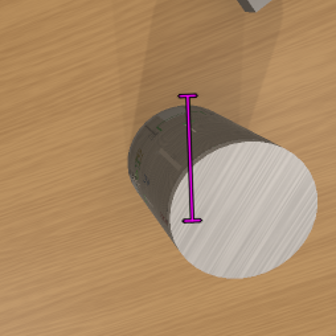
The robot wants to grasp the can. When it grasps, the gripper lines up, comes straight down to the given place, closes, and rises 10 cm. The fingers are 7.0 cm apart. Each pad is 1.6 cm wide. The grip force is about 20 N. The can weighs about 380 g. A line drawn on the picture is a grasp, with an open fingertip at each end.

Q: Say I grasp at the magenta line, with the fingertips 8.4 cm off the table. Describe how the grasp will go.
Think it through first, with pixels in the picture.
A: Open fingertips: (187, 95) and (192, 220)
Way in: a finger hits the can at (218, 243).
Answer: A finger hits the can on the way in.
